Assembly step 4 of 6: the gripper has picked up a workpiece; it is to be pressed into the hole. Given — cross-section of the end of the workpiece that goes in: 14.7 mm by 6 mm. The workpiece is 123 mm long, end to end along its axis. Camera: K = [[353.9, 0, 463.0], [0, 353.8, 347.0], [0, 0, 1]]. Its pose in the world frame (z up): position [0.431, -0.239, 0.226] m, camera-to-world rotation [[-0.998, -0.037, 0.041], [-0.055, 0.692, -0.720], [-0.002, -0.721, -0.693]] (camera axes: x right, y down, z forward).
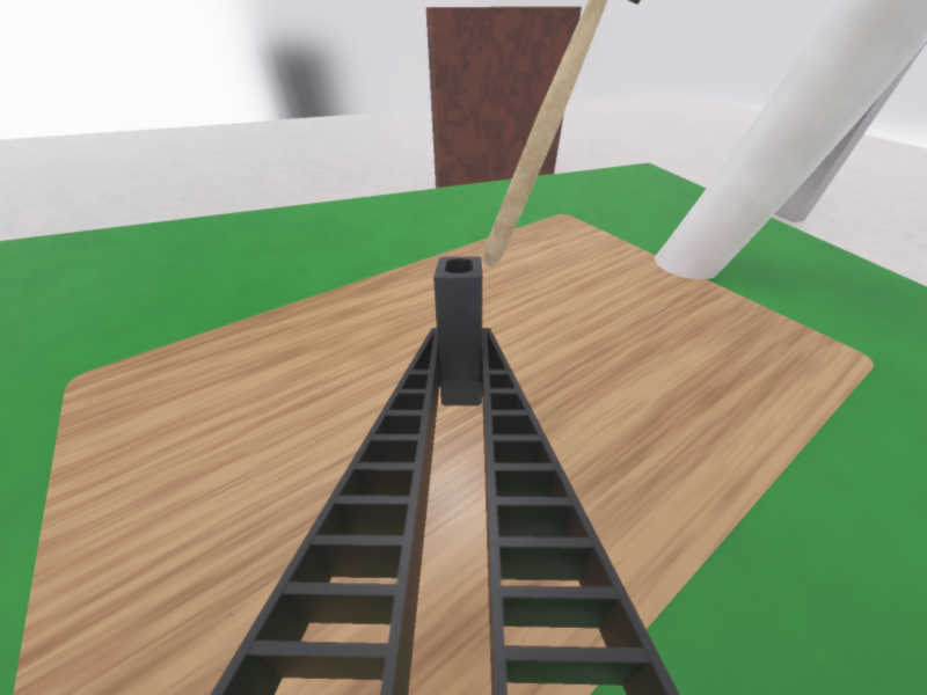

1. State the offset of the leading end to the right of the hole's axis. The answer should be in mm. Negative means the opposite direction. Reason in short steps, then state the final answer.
Leading end at (489,263), hole at (459,265)
Gap along the axis ≈ 1.0 mm
Pushed straight in, it lands at (489,266)
Its miss has a component of 30.4 px right
Scale that way ≈ 3.06 px/mm
Offset = 30.4 / 3.06 = 9.9 mm
So: 9.9
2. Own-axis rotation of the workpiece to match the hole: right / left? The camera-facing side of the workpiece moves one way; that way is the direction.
Right
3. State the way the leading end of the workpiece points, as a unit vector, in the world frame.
[0.34, 0.27, -0.90]
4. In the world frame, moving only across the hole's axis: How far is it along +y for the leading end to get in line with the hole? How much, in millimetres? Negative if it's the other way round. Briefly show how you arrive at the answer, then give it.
Move right ≈ -9.9 mm, along [-1.00, -0.03, 0.02]
Move to the far side ≈ 1.0 mm, along [0.03, -0.96, -0.26]
y: -9.9 × -0.03 + 1.0 × -0.96 = -0.7 mm
So: -0.7
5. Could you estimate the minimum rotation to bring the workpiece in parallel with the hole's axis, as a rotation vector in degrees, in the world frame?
[-2, 21, 6]
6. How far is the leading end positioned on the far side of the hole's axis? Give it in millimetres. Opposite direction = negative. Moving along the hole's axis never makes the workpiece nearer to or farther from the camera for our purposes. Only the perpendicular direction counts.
-1.0
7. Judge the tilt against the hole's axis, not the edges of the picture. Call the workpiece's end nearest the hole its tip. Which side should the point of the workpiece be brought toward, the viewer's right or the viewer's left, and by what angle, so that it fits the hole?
The viewer's right, 22°
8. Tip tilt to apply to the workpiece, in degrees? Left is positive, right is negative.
-22°
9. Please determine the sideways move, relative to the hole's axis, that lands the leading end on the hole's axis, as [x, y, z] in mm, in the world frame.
[10.0, -0.7, -0.5]
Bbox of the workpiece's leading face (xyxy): [483, 259, 495, 267]
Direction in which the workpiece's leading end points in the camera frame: [-0.35, 0.82, 0.44]
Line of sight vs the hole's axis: 74°
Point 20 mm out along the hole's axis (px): (457,200)
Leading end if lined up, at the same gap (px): (459,262)
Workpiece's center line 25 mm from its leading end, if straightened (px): (491,177)
